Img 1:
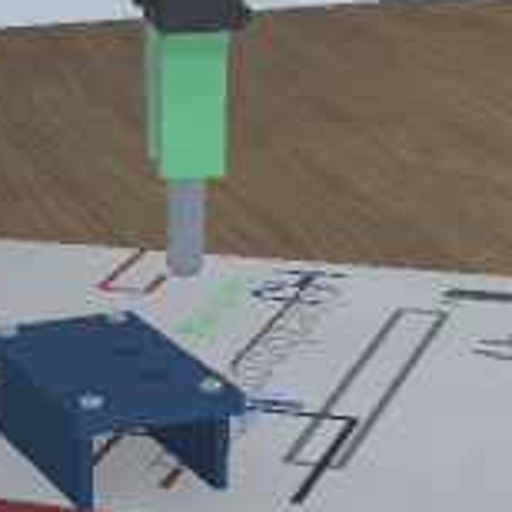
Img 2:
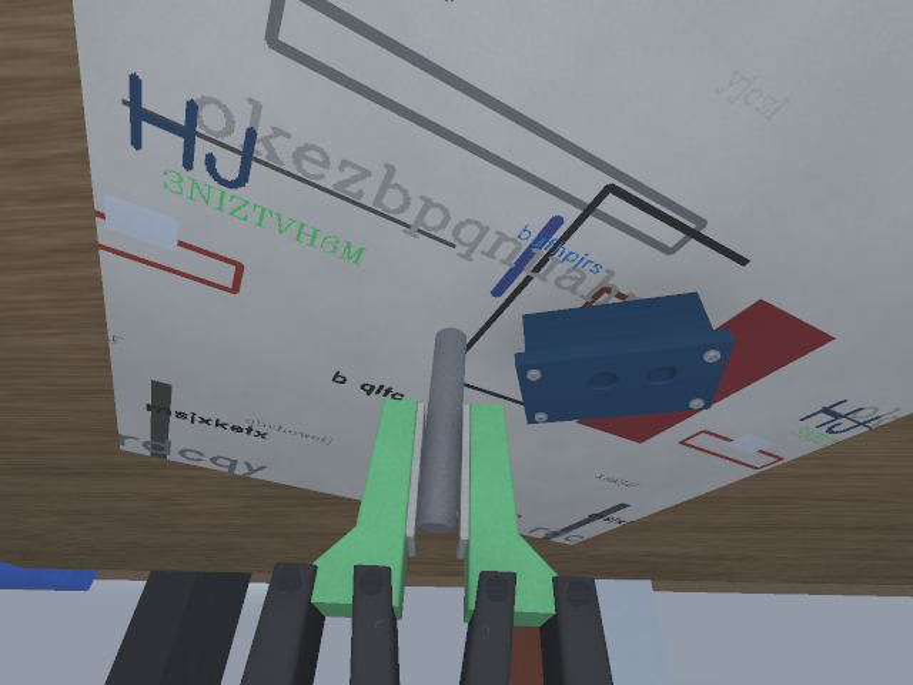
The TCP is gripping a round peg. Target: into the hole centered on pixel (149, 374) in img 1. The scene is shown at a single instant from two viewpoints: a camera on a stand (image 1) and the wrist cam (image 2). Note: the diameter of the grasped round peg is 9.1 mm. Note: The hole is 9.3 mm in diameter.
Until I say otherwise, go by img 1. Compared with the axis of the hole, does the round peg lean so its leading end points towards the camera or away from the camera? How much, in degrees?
2° towards
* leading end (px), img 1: (184, 272)
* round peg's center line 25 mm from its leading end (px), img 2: (445, 406)
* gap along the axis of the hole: 2.4 mm
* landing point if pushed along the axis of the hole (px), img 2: (451, 328)
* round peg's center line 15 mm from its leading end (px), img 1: (186, 215)
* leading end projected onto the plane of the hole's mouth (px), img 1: (184, 282)
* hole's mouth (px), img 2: (662, 375)
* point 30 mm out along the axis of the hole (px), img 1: (148, 245)
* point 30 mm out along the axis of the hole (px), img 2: (688, 460)
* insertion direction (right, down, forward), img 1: [0.05, 0.94, 0.33]
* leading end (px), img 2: (451, 334)
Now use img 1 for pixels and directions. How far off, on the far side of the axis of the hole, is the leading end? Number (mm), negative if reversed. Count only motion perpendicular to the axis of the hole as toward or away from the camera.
71.6
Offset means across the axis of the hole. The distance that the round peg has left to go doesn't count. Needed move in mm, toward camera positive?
71.6 mm
